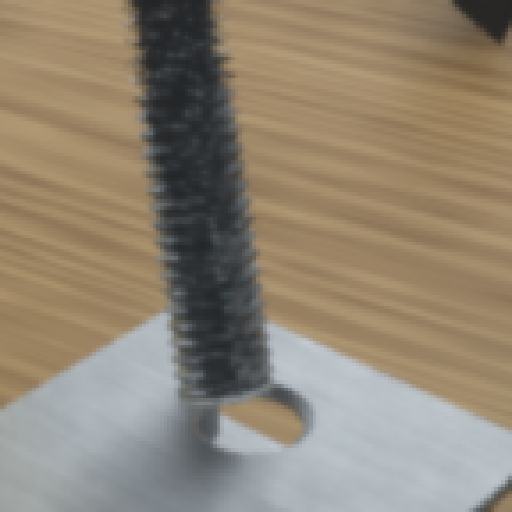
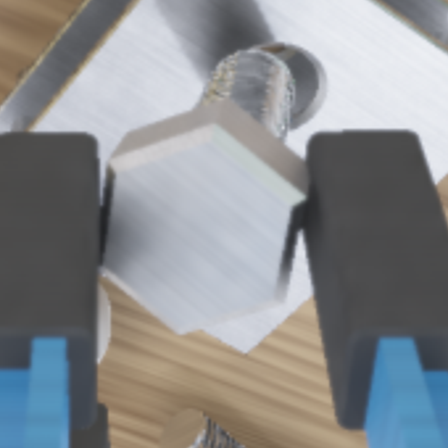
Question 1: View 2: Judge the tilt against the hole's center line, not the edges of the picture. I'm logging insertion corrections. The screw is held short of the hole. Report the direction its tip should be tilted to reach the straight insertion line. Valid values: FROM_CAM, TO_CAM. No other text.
TO_CAM
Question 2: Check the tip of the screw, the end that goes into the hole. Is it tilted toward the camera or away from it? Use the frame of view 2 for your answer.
Away from it
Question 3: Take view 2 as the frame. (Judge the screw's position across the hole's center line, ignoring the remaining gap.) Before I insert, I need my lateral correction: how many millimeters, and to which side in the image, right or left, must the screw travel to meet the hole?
2.8 mm, right
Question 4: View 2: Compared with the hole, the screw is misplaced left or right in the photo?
Left
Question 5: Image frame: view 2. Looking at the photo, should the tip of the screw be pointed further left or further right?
It should be pointed further left.
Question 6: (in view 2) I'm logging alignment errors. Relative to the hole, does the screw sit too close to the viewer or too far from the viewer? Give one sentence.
It sits too close to the viewer.
